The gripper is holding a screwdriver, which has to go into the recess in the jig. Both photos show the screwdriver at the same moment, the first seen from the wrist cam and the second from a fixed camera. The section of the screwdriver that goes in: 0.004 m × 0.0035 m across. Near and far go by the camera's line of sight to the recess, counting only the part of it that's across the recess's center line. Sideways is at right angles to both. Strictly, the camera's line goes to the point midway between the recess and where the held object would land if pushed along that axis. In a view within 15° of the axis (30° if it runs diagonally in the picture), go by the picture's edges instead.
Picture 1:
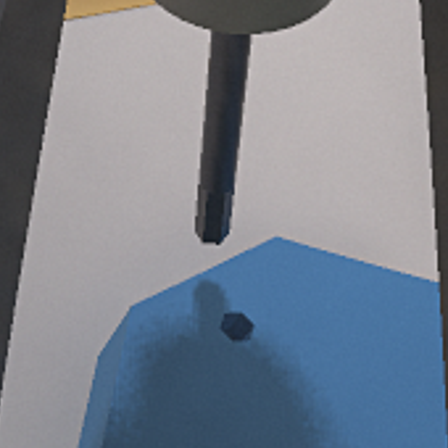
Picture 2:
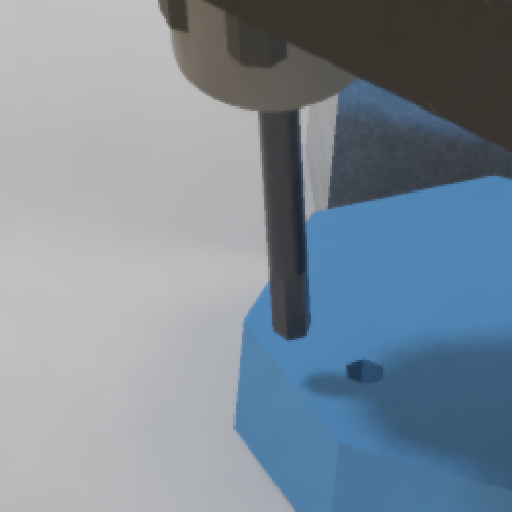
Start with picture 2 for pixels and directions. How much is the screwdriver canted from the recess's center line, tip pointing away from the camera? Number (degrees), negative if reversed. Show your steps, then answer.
If it were straight, the screwdriver would be seen about 55° from end-on
It's seen about 40° from end-on
Its top leans 55 - 40 = 15° nearer to the camera, so its tip points further from the camera
So: 15

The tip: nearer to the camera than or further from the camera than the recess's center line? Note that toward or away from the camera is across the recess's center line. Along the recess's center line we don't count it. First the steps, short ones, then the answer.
Picture 2: tip at (292, 327), recess at (365, 371)
Picture 1: tip at (211, 233), recess at (237, 326)
Let g be the gap along the axis, d the offset away from picture 2's camera, and s the offset to the right in picture 2
s ≈ -7.9 mm
In picture 2 it looks 3.6 mm out along the axis: 0.81 g + 0.58 d + 0.01 s = 3.6
In picture 1 it looks -9.0 mm across the axis (right is positive): 0.76 d + 0.65 s = -9.0
Solving: g = 8.2 mm, d = -5.1 mm
So: nearer

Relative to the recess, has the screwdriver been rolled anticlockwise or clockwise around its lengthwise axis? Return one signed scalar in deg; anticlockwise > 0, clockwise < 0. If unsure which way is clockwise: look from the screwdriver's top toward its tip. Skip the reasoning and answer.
-18

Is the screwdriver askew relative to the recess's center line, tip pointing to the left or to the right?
right

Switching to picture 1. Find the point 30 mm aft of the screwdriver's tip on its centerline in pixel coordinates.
(229, 55)

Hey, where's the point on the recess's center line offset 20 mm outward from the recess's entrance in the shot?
(303, 243)

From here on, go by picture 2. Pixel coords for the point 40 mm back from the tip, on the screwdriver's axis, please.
(275, 56)

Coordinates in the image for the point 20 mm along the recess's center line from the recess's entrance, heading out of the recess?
(382, 211)

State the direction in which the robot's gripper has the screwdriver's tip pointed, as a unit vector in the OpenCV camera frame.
[0.08, 0.68, 0.73]

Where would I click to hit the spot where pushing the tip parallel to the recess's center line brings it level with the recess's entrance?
(286, 392)

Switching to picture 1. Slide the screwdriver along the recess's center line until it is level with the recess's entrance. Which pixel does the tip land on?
(188, 266)

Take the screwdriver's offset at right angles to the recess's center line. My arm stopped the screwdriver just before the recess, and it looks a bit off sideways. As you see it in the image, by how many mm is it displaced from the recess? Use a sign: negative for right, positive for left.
+8.8 mm

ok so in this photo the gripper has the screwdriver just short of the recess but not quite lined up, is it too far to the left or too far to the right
too far to the left
